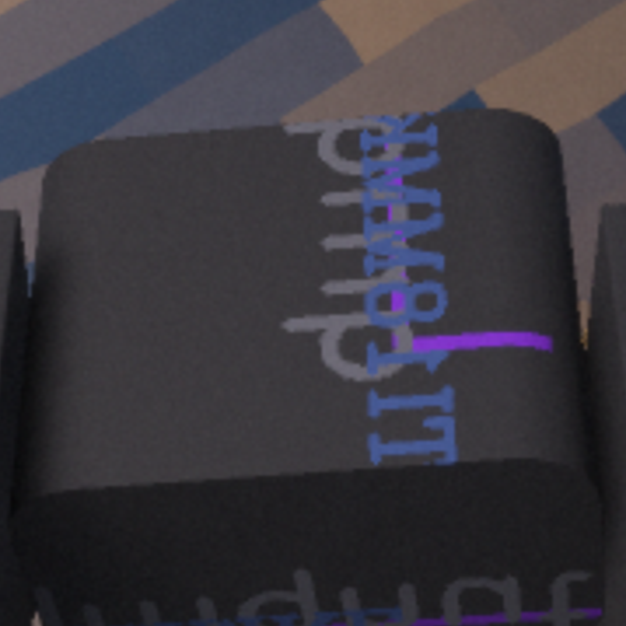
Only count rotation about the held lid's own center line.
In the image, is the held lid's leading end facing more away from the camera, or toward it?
away
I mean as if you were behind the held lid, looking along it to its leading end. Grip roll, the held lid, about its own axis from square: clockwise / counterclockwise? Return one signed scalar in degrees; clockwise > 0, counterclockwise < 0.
-6
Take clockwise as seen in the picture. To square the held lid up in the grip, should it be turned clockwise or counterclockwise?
clockwise
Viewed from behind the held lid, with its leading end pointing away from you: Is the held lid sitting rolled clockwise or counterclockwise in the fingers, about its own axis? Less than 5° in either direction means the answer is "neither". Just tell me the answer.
counterclockwise
